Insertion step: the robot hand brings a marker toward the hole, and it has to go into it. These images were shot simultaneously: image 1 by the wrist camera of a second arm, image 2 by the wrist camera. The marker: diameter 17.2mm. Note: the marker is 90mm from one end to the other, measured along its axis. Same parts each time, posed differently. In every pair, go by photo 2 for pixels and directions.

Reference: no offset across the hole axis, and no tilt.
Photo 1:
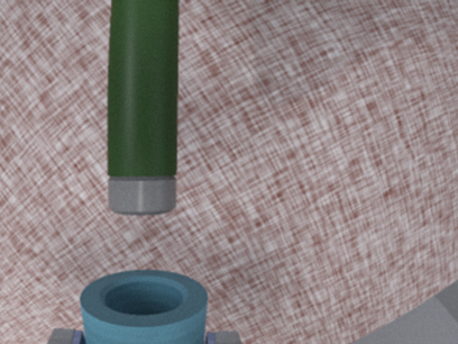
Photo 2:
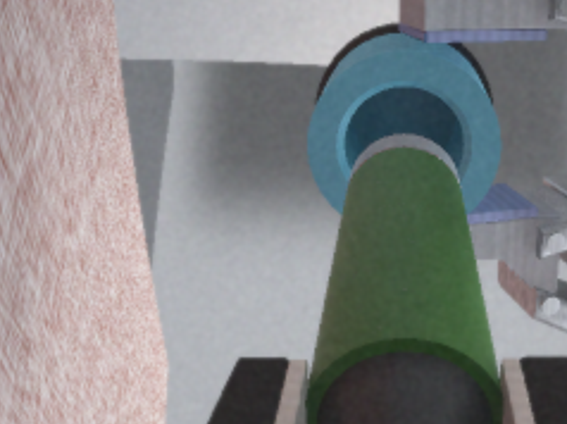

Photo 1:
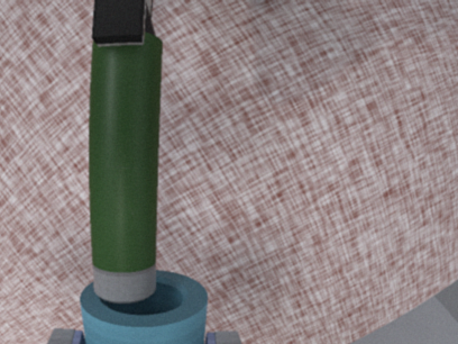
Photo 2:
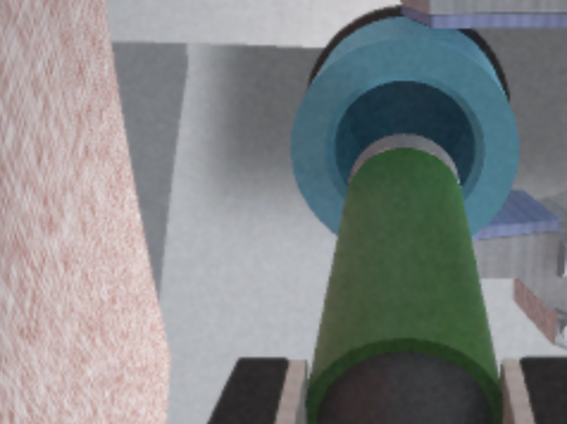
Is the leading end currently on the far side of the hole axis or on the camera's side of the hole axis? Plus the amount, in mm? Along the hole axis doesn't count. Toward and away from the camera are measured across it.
5 mm to the far side
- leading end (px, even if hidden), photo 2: (404, 185)
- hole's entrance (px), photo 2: (404, 152)
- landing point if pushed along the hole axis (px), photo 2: (404, 184)

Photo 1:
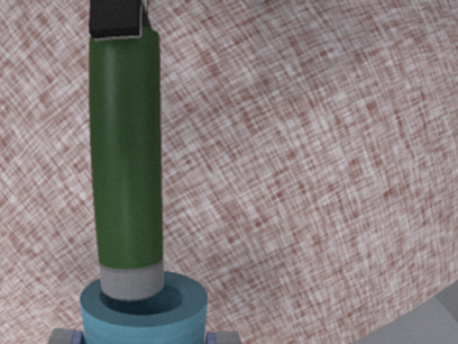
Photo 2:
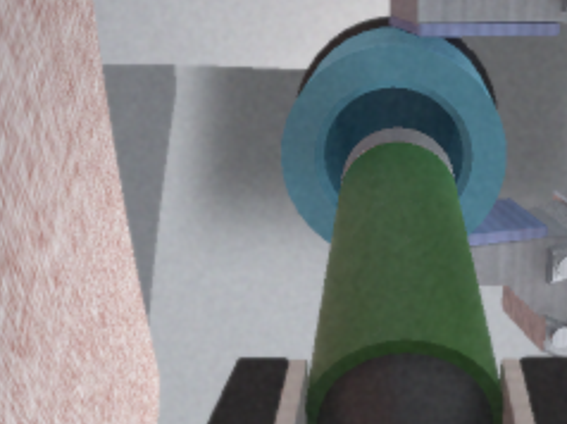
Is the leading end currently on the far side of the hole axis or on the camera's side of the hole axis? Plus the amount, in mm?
3 mm to the far side
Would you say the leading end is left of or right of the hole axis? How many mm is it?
1 mm right
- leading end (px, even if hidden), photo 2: (397, 179)
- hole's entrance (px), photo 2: (393, 158)
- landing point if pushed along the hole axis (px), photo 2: (397, 175)

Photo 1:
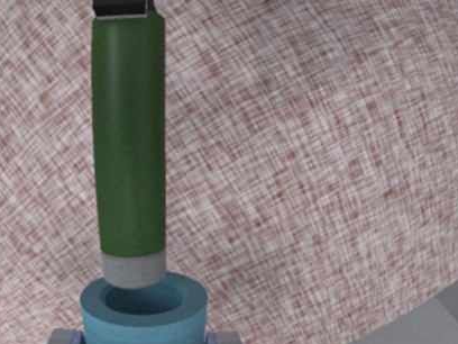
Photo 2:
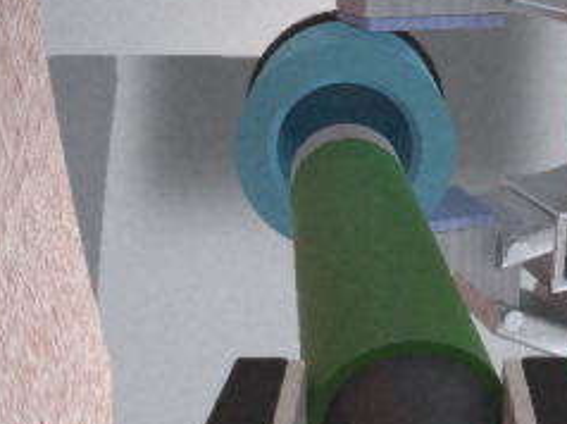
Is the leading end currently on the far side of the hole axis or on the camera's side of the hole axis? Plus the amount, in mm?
2 mm to the far side
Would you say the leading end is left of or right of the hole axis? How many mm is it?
0 mm
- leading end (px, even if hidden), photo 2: (345, 175)
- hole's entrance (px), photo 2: (344, 151)
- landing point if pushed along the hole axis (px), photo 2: (345, 165)

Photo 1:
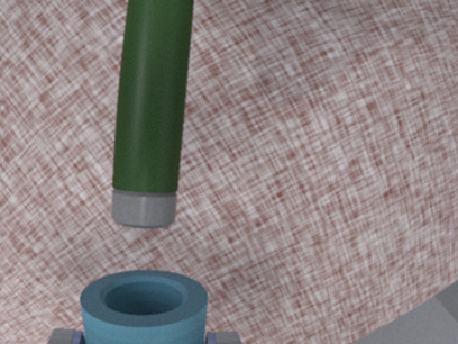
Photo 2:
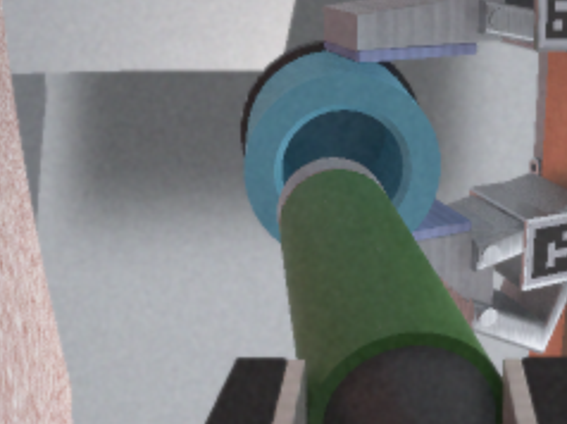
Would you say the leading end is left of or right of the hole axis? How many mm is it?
4 mm left
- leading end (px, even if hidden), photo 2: (331, 209)
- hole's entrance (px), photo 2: (343, 171)
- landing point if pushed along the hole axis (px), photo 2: (323, 173)
